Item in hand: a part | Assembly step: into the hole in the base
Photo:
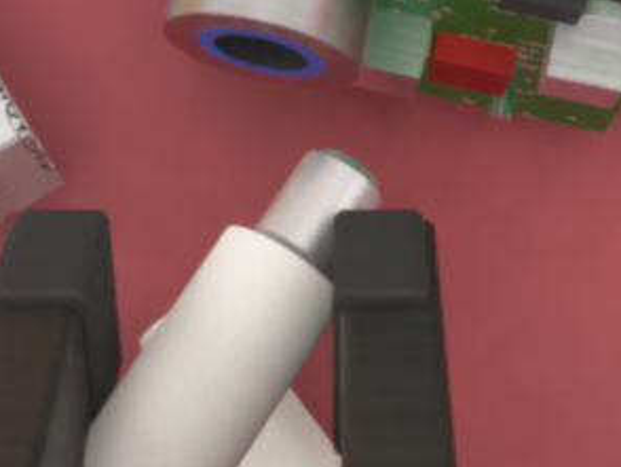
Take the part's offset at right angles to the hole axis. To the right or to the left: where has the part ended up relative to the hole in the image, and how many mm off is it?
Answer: To the right, 13 mm
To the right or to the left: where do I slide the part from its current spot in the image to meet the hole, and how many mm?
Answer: To the left, 13 mm
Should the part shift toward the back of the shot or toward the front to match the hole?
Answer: Toward the front
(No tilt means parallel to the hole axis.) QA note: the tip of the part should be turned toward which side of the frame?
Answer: Left
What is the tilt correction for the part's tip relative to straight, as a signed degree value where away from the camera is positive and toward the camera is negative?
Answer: -5°
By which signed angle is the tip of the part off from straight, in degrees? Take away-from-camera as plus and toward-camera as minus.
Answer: +5°
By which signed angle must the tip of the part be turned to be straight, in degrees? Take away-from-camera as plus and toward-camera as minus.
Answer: -5°
